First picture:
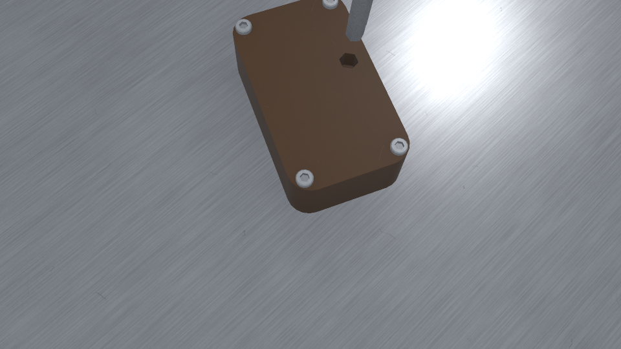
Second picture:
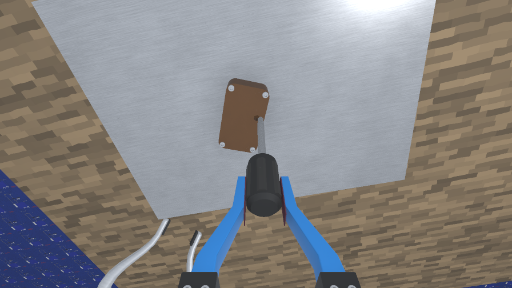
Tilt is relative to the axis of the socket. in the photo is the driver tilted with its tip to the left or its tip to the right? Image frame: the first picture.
left

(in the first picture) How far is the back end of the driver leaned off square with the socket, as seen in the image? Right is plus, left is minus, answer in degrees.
2°

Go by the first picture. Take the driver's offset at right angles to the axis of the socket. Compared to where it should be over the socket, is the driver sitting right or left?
right

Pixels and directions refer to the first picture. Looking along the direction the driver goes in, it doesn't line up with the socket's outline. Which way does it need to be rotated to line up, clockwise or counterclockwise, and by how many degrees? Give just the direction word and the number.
clockwise 12

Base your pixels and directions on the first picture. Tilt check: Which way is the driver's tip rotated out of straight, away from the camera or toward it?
The tip is rotated 5° away from the camera.

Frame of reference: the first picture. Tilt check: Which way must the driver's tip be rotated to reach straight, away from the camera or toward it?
The tip must be rotated 5° toward the camera.

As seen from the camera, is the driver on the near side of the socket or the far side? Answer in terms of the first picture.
far
